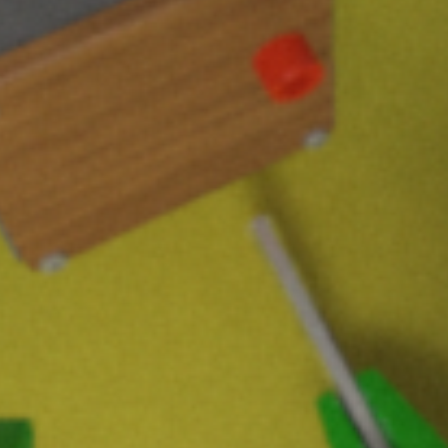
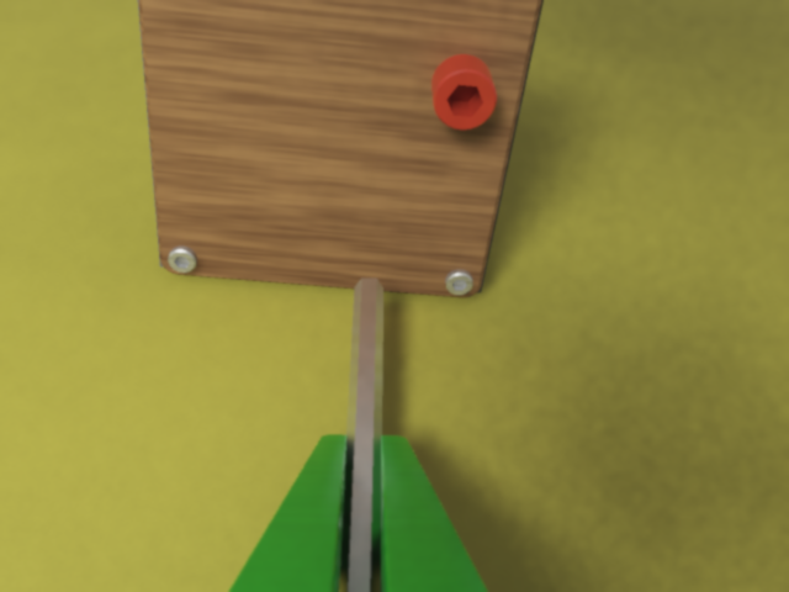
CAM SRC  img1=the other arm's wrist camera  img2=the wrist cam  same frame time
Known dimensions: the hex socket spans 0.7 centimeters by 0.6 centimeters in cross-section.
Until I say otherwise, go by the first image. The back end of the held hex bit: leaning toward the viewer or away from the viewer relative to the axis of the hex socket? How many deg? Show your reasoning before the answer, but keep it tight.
If it were straight, the held hex bit would be seen about 70° from end-on
It's seen about 74° from end-on
Its back end leans 74 - 70 = 4° away from the viewer, so its leading end points toward the viewer
So: Away, 4°
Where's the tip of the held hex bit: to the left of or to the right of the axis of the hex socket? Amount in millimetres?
Left, 20.4 mm
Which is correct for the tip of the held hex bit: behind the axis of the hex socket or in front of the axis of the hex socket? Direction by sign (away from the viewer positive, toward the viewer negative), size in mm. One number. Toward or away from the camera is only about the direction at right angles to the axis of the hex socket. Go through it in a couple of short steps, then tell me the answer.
The first image: leading end at (257, 220), hex socket at (298, 85)
The second image: leading end at (369, 286), hex socket at (465, 101)
Let g be the gap along the axis, d the offset away from the first image's camera, and s the offset to the right in the first image
s ≈ -20.4 mm
In the first image it looks 20.7 mm out along the axis: 0.91 g + 0.41 d + 0.02 s = 20.7
In the second image it looks 31.9 mm out along the axis: 0.39 g + 0.9 d + 0.18 s = 31.9
Solving: g = 6.7 mm, d = 36.6 mm
So: +36.6
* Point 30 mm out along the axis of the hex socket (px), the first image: (372, 213)
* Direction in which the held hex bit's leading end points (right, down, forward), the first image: [-0.47, -0.84, 0.26]
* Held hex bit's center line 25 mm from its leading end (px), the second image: (366, 375)
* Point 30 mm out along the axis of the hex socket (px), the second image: (480, 177)
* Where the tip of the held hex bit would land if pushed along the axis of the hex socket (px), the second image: (369, 268)
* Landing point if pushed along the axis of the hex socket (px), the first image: (243, 195)
